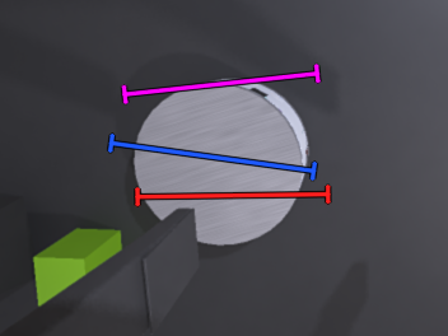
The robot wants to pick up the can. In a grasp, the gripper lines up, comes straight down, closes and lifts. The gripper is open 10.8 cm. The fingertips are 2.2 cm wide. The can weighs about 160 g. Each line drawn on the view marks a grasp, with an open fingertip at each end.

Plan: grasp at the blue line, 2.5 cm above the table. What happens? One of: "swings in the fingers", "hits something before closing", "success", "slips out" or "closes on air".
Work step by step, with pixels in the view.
Open fingertips: (111, 143) and (313, 170)
Way in: clear.
The fingers overlap it by 1.0 cm from their tips.
Width at the pads: 8.4 cm
Once gripped, the pads press on it head-on.
Weight: about 160 g
Center of mass: (228, 157), 0.2 cm horizontally from the middle of where it's gripped
The pads can hold that.
Answer: success
